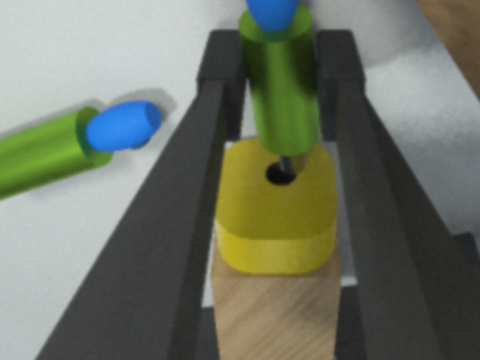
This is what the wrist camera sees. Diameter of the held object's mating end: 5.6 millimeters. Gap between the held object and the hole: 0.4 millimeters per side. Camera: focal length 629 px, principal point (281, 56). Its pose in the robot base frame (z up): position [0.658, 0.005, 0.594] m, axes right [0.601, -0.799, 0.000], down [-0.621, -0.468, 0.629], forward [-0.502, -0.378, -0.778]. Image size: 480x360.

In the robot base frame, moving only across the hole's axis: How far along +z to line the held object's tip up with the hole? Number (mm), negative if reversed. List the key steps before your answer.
Move right ≈ -2.6 mm, along [0.60, -0.80, 0.01]
Move to the far side ≈ -2.1 mm, along [0.01, -0.01, -1.00]
z: -2.6 × 0.01 + -2.1 × -1.0 = 2.1 mm
Answer: 2.1
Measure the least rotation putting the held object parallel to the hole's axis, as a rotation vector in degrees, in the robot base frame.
[0, 0, -6]
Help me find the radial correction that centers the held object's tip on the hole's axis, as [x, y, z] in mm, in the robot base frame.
[-1.6, 2.1, 2.0]
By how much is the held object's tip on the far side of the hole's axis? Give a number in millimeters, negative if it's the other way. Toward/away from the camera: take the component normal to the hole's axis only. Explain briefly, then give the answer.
Tip at (293, 164), hole at (280, 173)
Gap along the axis ≈ 0.4 mm
Pushed straight in, it lands at (293, 166)
Its miss has a component of 7.4 px to the far side
Scale that way ≈ 3.61 px/mm
Offset = 7.4 / 3.61 = 2.0 mm
Answer: 2.0
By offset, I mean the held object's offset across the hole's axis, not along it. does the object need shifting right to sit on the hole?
no
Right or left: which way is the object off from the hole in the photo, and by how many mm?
Right, 2.6 mm
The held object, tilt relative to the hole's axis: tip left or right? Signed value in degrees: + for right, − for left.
6
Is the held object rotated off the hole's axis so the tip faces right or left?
Right
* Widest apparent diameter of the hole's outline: 30 px
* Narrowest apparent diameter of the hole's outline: 23 px
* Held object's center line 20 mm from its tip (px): (284, 96)
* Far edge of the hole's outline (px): (281, 162)
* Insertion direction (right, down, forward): [0.00, 0.78, 0.63]
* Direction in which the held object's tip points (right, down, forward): [0.10, 0.77, 0.63]
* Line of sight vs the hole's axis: 41 degrees
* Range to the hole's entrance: 13.5 cm
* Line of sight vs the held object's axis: 41 degrees
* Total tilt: 6 degrees
